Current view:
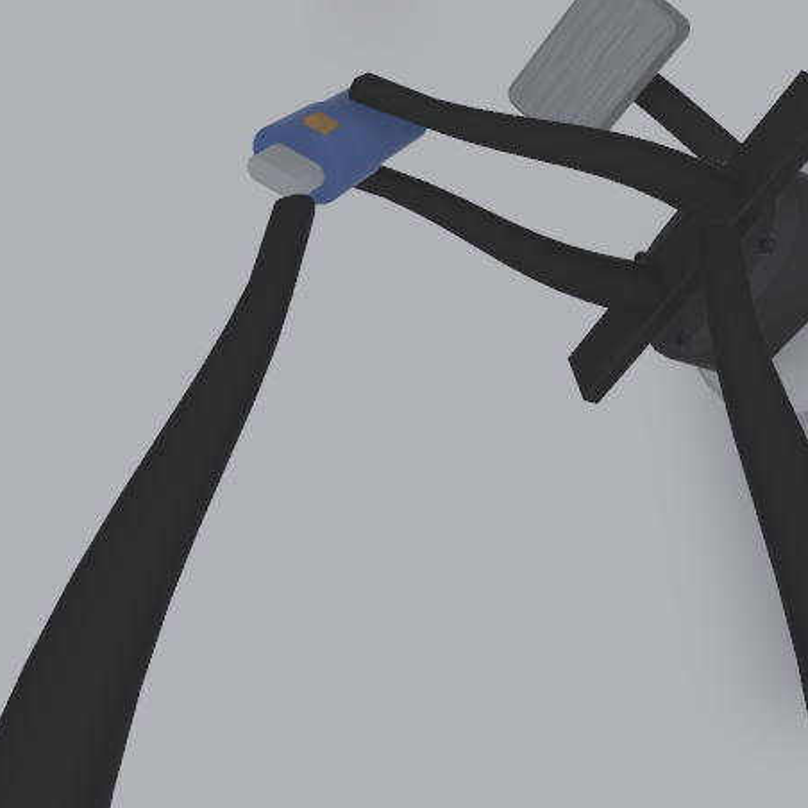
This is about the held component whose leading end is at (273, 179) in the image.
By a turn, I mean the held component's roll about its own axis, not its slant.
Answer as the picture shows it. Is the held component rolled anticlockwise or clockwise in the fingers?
Anticlockwise

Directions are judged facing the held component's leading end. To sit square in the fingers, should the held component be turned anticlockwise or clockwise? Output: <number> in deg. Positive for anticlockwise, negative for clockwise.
-10

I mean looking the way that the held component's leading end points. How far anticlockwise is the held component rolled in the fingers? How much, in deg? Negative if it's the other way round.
-10

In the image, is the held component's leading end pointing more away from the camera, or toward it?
Toward
